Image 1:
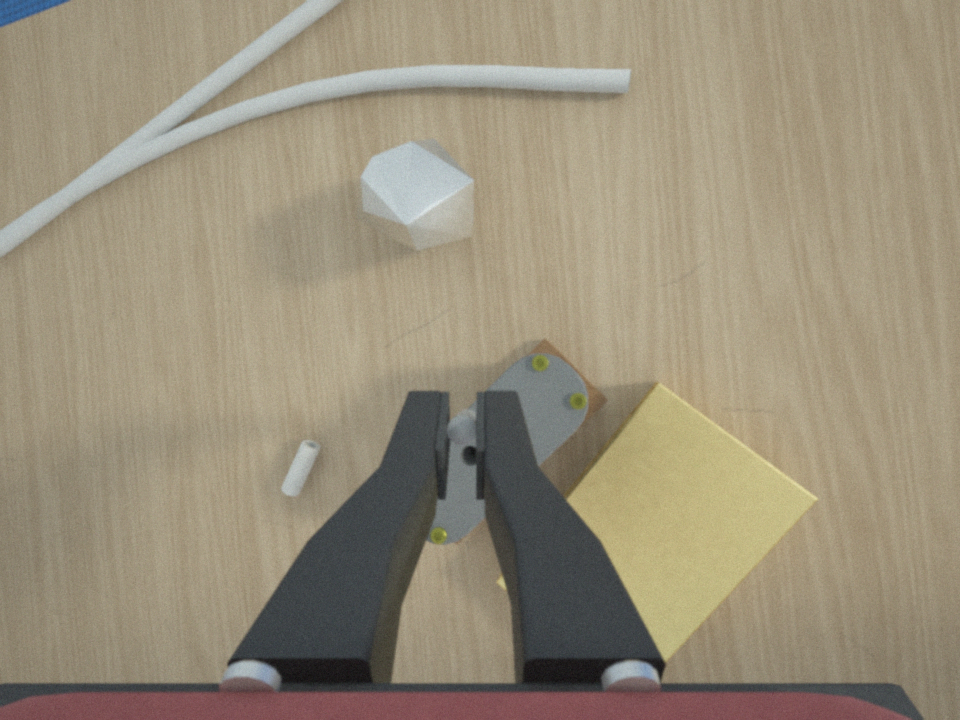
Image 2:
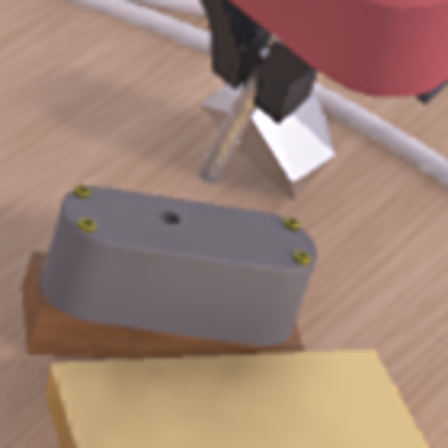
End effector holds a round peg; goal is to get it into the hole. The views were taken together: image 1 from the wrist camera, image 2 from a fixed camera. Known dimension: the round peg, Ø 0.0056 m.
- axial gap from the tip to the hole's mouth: 9 mm
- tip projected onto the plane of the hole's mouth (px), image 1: (473, 417)
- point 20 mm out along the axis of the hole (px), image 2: (189, 152)
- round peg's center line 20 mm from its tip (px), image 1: (464, 423)
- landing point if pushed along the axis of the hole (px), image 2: (197, 207)
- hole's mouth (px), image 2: (169, 217)

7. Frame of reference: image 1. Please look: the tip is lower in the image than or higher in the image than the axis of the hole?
higher

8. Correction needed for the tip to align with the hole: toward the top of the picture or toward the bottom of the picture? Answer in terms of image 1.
down

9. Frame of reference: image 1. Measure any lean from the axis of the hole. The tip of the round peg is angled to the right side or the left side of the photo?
It is angled to the left side.
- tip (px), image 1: (467, 419)
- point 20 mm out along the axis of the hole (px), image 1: (454, 465)
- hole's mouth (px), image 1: (470, 455)
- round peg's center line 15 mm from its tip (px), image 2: (230, 133)
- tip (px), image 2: (206, 176)

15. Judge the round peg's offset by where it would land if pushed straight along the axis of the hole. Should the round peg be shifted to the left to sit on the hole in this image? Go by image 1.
Yes

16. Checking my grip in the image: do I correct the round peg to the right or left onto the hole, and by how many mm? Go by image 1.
Left, 1 mm
